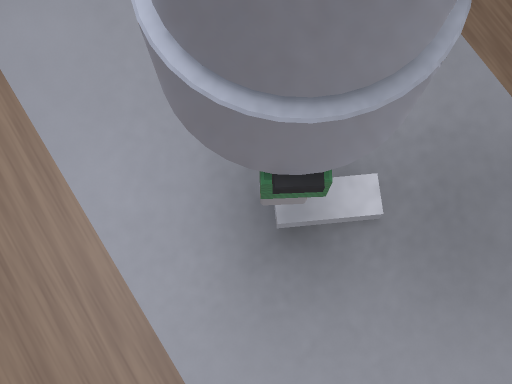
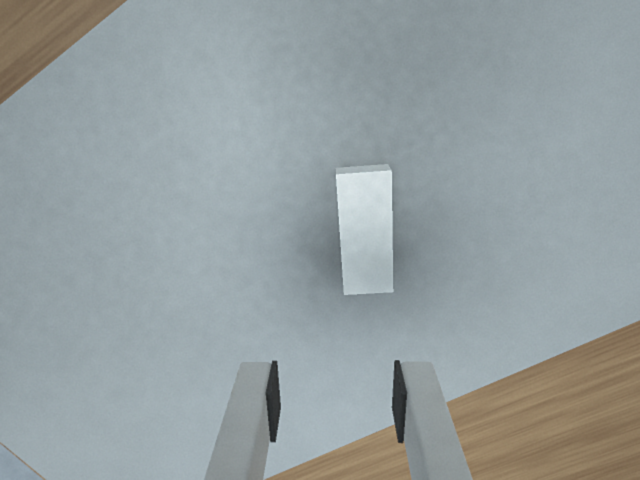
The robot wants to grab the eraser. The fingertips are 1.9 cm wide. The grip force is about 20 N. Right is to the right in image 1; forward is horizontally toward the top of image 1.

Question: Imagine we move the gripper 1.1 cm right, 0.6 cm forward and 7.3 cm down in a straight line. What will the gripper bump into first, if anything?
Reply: The eraser
